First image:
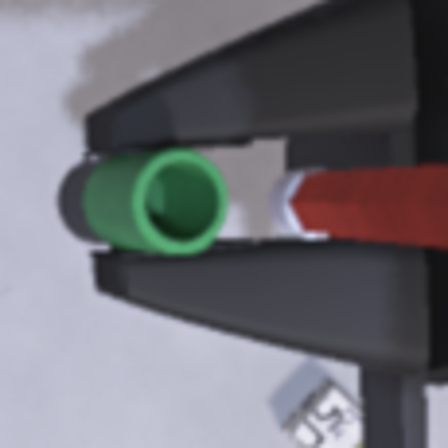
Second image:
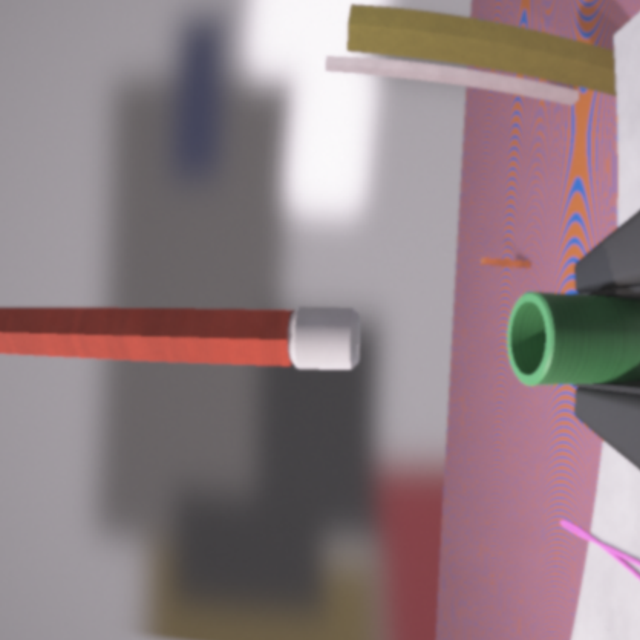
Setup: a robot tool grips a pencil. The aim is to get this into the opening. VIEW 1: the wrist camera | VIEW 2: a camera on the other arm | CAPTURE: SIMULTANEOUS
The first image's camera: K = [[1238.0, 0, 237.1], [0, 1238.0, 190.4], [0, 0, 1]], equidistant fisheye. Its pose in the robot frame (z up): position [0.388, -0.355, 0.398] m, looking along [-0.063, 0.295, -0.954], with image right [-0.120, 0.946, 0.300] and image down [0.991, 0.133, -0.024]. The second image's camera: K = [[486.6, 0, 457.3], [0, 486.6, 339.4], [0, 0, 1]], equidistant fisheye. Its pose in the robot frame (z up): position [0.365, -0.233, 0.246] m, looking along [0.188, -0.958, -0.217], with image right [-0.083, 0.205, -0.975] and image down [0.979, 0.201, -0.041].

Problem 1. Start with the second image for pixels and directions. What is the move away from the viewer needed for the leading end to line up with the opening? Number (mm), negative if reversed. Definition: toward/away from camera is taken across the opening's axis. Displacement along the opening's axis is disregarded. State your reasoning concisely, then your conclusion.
The second image: leading end at [358, 338], opening at [527, 338]
The first image: leading end at [297, 203], opening at [182, 201]
Let g be the gap along the axis, d the offset away from the second image's camera, and s the offset downward in the second image
s ≈ 0.4 mm
In the second image it looks 23.2 mm out along the axis: 0.88 g + 0.48 d = 23.2
In the first image it looks 15.1 mm out along the axis: 0.39 g - 0.92 d + 0.07 s = 15.1
Solving: g = 28.7 mm, d = -4.2 mm
Answer: +4.2
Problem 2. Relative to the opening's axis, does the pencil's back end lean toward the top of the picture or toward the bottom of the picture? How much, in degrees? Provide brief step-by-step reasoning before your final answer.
Leading end at [358, 338]
50 mm back along its center line: [57, 331]
If it were straight, that would be at [26, 334]
The difference has a component of 3.7 px toward the top of the picture
At about 6.71 px/mm, that's 3.7 / 6.71 = 0.6 mm
Its back end leans asin(0.6 / 50) = 1° that way, so its leading end points toward the bottom of the picture
Answer: 1° up
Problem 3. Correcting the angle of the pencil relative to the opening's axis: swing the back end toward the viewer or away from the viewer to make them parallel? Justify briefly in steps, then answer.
If it were straight, the pencil would be seen about 81° from end-on
It's seen about 92° from end-on
Its back end leans 92 - 81 = 11° away from the viewer, so its leading end points toward the viewer
Answer: Toward
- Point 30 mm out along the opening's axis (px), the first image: [274, 202]
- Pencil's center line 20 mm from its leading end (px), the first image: [349, 204]
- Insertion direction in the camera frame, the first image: [-0.43, 0.00, 0.90]
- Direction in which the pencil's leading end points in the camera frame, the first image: [-0.25, 0.00, 0.97]
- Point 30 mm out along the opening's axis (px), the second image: [346, 335]
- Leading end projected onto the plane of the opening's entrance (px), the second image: [539, 340]
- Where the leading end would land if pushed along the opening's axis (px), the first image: [207, 202]
